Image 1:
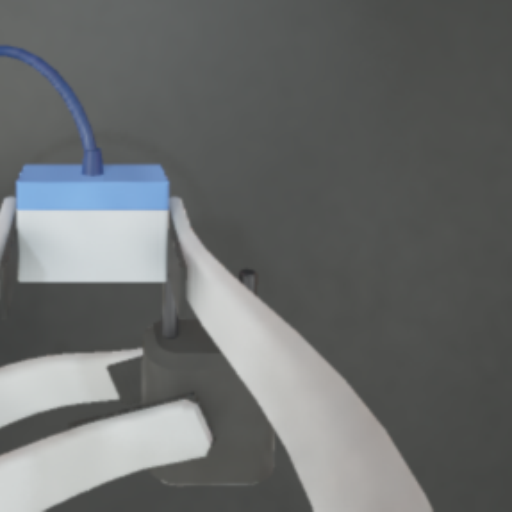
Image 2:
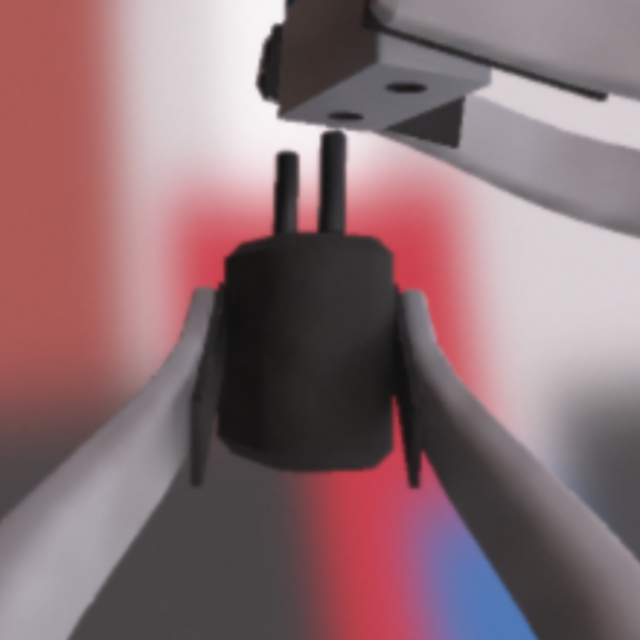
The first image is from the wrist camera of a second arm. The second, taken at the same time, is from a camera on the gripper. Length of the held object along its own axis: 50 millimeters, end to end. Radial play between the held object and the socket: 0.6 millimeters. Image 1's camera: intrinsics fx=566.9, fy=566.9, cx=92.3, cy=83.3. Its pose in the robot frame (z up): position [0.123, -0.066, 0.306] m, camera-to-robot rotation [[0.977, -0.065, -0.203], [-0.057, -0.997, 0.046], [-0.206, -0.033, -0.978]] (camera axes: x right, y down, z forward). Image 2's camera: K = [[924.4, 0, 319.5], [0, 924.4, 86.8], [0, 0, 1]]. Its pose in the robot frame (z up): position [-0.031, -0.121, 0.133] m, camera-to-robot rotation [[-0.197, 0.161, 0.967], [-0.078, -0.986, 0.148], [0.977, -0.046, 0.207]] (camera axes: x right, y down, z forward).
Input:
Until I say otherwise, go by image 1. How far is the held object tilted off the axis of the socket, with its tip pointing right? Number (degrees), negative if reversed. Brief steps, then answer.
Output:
Tip at (210, 271)
30 mm back along its center line: (206, 387)
If it were straight, that would be at (207, 385)
The difference has a component of 0.7 px left
At about 4.05 px/mm, that's 0.7 / 4.05 = 0.2 mm
Its back end leans asin(0.2 / 30) = 0° that way
So: 0

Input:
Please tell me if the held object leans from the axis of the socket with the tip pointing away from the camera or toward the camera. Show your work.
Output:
Tip at (210, 271)
30 mm back along its center line: (206, 387)
If it were straight, that would be at (207, 385)
The difference has a component of 2.1 px toward the camera
At about 2.59 px/mm, that's 2.1 / 2.59 = 0.8 mm
Its back end leans asin(0.8 / 30) = 2° that way, so its tip points away from the camera
So: Away

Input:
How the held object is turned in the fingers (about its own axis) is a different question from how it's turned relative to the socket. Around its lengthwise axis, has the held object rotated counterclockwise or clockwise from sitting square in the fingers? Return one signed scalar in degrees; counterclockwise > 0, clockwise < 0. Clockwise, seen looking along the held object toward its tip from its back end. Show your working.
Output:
Across its tip, its midline runs from (163, 271) to (256, 271)
Square in the fingers, that would run from (164, 264) to (258, 279)
So it's rolled about 24° clockwise
So: -24
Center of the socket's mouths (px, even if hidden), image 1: (92, 266)
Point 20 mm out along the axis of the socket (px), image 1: (92, 341)
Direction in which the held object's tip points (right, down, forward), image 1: [0.01, -1.00, -0.09]
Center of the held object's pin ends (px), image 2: (309, 142)
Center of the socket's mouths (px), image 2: (373, 103)
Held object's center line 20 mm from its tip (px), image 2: (306, 263)
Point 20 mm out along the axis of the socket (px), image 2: (368, 248)
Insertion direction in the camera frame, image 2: [0.05, -0.96, 0.26]
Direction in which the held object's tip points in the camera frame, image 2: [0.02, -0.97, 0.26]
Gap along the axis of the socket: 0.3 mm
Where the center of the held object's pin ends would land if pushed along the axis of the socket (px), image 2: (309, 140)
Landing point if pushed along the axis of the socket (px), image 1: (210, 270)

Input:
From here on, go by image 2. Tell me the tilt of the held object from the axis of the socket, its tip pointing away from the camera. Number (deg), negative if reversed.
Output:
0

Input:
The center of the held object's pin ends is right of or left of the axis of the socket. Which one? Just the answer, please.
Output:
Left

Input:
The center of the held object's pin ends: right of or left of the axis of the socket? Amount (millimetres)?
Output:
9.5 mm left
